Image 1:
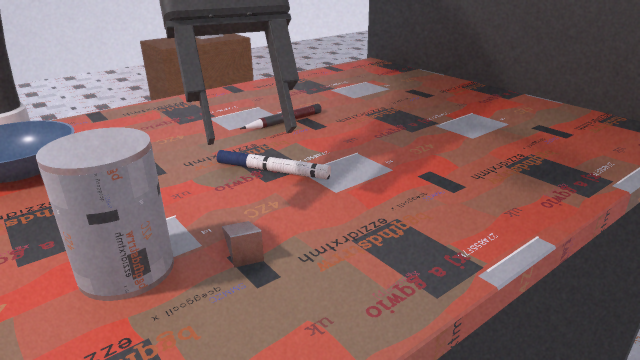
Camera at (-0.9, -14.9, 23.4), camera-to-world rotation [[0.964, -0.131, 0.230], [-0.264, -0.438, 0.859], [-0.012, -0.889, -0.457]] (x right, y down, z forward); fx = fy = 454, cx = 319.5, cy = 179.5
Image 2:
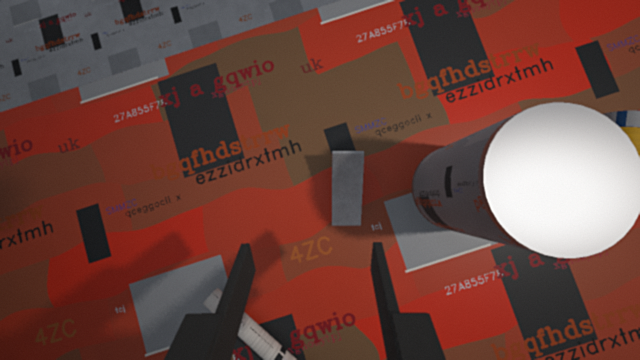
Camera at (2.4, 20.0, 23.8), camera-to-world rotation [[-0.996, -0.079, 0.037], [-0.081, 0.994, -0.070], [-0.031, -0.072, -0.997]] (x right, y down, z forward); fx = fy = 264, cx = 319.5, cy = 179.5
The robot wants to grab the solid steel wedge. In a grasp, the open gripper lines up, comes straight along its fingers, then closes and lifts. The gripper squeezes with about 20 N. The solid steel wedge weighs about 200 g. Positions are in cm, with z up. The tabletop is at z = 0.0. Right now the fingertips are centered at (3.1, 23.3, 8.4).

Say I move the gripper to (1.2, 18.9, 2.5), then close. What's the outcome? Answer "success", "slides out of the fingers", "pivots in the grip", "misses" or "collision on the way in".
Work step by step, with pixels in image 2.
Open fingertips: (302, 187) and (386, 186)
Their height above the table: 2.5 cm
Way in: clear.
Between the pads: nothing. They close 0.5 cm short of it.
Answer: misses

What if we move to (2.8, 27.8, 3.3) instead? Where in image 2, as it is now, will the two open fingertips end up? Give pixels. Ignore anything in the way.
(270, 302) and (360, 302)

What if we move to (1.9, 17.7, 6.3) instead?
(287, 166) and (389, 164)
